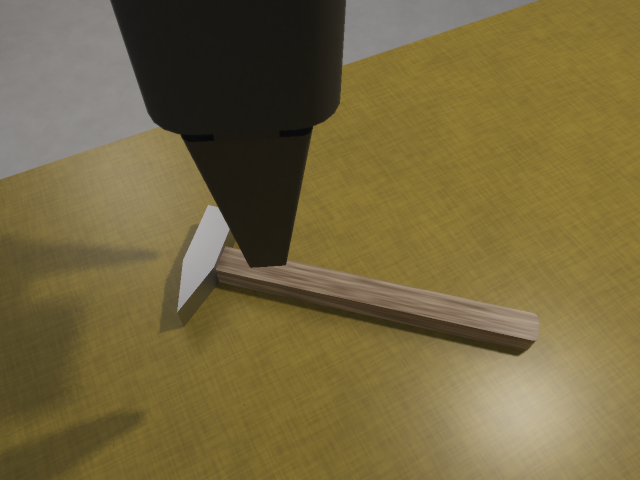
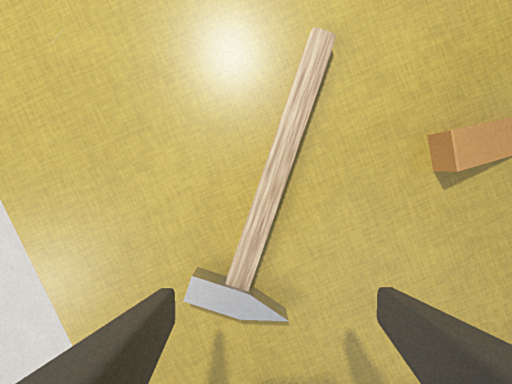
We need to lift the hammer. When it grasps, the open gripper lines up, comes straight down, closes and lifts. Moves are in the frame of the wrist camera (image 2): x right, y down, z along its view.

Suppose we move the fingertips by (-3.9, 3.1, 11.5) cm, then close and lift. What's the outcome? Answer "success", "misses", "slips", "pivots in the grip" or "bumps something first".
success

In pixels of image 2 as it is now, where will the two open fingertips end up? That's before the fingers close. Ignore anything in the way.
(168, 287) and (272, 287)

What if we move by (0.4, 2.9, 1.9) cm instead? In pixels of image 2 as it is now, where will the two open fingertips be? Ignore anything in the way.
(193, 346) and (367, 345)

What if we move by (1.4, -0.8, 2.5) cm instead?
(215, 271) and (383, 270)
